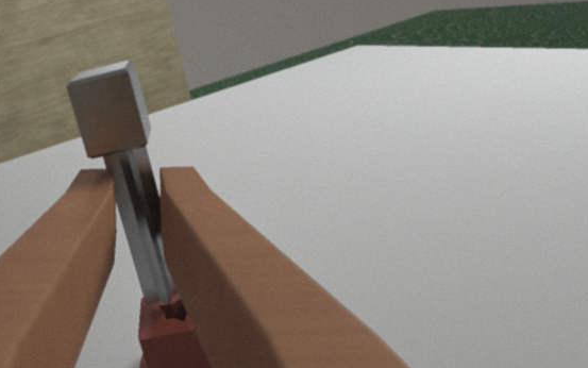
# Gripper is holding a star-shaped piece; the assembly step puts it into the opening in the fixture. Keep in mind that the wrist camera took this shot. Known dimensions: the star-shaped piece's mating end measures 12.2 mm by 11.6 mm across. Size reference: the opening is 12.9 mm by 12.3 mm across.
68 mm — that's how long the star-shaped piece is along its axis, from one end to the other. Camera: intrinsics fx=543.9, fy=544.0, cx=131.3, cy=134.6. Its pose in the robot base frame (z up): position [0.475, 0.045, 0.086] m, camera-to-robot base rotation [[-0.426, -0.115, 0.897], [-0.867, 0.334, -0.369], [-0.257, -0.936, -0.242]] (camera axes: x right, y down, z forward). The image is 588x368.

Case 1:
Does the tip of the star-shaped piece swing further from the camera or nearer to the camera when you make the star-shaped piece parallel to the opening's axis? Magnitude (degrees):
0.0 degrees
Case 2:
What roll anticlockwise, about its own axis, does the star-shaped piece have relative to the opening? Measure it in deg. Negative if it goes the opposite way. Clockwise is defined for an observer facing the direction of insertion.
-1.7
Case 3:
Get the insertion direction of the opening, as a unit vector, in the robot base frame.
[0.00, 0.00, -1.00]
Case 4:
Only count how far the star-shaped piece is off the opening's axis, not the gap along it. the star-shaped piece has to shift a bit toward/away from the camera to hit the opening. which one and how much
toward, 3.7 mm
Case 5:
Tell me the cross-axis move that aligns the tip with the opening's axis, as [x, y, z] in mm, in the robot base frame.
[-4.3, -0.9, 0.0]
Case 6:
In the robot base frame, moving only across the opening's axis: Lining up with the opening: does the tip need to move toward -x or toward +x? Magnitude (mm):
-x, 4.3 mm
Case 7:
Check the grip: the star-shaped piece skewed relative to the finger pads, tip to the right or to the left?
right
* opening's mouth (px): [176, 309]
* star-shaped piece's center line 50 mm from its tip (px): [118, 134]
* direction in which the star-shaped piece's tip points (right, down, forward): [0.26, 0.94, 0.24]
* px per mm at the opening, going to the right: 3.5
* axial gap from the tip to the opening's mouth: 3.9 mm
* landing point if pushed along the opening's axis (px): [166, 305]
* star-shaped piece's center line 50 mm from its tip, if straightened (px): [118, 134]
